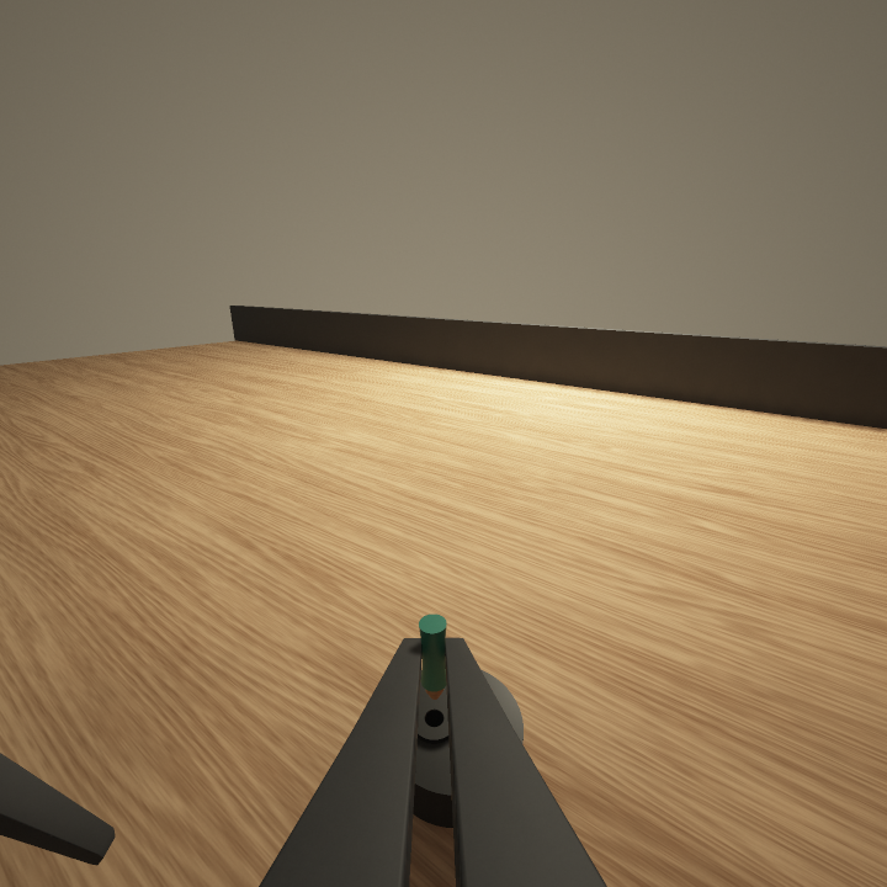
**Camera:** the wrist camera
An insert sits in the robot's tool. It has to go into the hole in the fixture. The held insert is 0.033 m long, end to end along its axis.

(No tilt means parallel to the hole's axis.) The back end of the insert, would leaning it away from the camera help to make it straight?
No

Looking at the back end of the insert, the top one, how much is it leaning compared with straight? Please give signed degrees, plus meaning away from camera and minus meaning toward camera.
+2°

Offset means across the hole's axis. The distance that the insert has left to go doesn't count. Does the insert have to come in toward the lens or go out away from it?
out
